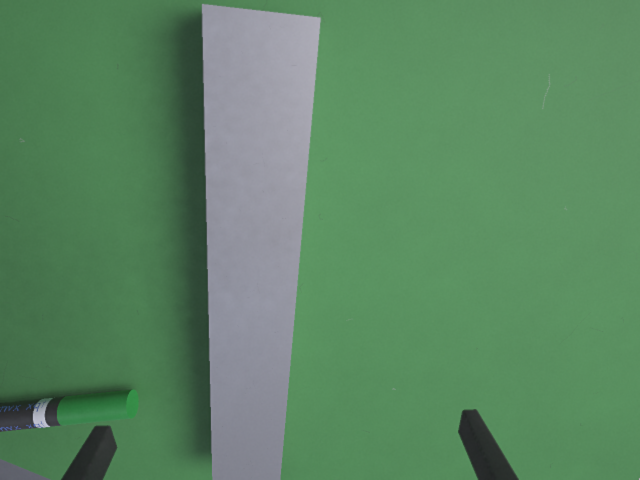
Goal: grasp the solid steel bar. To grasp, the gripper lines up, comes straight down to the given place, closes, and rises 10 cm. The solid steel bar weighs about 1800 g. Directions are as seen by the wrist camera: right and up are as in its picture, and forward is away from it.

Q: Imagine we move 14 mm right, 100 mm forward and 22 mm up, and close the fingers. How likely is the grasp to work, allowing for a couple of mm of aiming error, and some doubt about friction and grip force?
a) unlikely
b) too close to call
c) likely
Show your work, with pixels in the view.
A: Open fingertips: [238, 300] and [420, 294]
Their height above the table: 12 mm
Way in: a finger hits the solid steel bar at [235, 302].
Answer: a

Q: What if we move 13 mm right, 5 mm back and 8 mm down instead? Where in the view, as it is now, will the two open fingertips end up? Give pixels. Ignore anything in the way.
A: [154, 477] and [515, 459]

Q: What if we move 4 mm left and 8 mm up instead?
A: [98, 408] and [444, 394]

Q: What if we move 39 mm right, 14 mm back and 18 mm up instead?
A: [248, 388] and [636, 372]

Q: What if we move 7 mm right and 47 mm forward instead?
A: [192, 378] and [436, 368]
